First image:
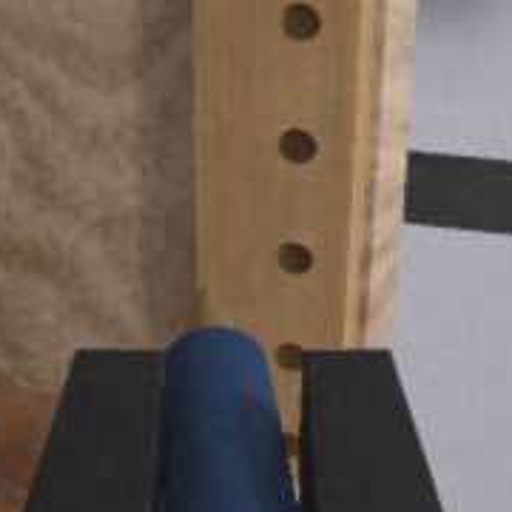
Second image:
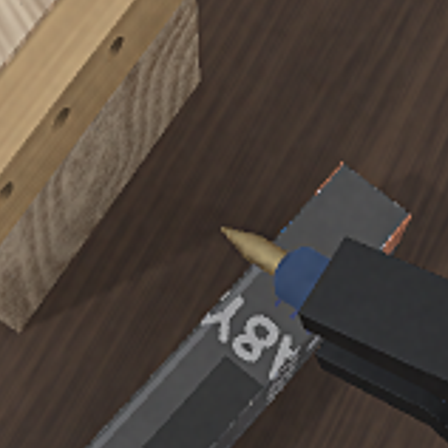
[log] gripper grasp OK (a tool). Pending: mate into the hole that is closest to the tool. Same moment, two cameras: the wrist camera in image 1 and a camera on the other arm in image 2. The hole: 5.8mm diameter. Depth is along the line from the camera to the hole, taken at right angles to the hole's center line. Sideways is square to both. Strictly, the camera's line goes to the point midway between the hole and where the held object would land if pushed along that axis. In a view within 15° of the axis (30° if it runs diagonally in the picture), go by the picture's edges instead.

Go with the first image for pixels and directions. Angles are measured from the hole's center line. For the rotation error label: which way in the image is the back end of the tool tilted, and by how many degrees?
Right, 16°
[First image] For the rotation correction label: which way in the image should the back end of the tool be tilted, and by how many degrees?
Left, 16°
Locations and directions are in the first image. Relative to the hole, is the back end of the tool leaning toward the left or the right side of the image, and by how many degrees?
Toward the right side, 16 degrees
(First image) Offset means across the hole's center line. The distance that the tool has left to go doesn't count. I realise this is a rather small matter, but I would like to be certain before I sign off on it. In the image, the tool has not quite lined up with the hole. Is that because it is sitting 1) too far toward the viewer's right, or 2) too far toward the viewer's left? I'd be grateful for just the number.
2
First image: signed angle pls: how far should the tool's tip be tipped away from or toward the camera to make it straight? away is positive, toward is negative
-14°
